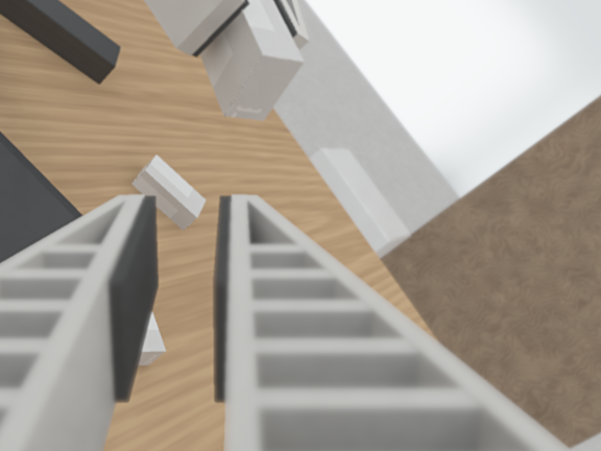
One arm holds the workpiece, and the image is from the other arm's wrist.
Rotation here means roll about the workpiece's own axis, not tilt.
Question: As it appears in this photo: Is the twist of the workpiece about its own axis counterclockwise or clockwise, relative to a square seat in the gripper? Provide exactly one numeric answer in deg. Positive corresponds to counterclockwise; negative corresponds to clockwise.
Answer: 17.7
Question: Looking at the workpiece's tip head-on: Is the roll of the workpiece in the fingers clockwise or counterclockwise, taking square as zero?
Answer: Counterclockwise
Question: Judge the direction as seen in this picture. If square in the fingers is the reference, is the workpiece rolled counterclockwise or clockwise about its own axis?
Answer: Counterclockwise
